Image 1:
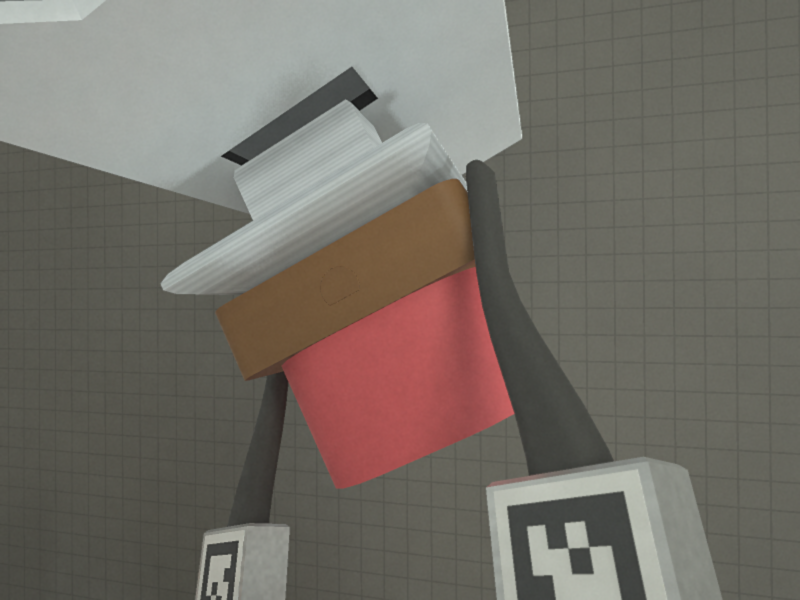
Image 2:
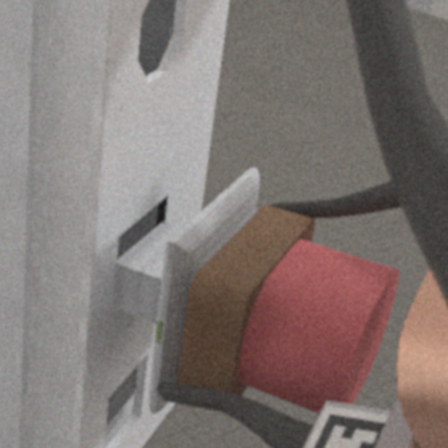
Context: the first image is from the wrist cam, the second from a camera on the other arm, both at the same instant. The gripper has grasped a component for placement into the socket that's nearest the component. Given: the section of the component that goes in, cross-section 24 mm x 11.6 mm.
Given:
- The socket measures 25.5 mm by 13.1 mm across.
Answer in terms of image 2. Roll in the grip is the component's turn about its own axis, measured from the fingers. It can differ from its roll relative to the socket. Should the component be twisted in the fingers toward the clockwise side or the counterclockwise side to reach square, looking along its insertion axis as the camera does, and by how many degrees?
the counterclockwise side, 27 degrees
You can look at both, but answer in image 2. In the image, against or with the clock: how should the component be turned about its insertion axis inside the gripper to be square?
against the clock
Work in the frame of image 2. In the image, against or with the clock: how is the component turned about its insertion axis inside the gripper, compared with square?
with the clock
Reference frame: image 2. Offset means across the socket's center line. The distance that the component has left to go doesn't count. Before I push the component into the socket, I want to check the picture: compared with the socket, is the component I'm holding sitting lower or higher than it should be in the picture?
lower
